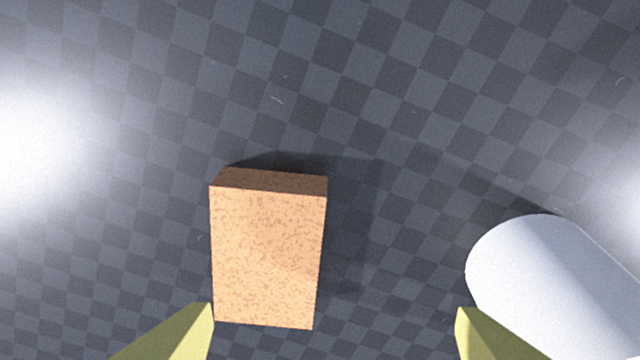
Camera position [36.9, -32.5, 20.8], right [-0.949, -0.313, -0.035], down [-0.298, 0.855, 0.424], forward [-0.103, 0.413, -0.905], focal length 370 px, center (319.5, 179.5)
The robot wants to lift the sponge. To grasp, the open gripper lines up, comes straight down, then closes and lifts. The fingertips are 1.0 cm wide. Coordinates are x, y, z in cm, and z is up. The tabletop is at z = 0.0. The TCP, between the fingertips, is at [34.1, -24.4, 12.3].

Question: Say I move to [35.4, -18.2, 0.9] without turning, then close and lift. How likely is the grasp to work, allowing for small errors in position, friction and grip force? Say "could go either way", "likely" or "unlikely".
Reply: unlikely

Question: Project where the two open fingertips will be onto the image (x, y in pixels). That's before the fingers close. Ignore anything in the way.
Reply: [226, 245] and [340, 246]

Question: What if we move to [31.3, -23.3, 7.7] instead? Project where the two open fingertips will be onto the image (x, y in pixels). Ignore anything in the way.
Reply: [298, 269] and [470, 272]

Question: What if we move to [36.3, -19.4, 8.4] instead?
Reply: [167, 313] and [332, 317]
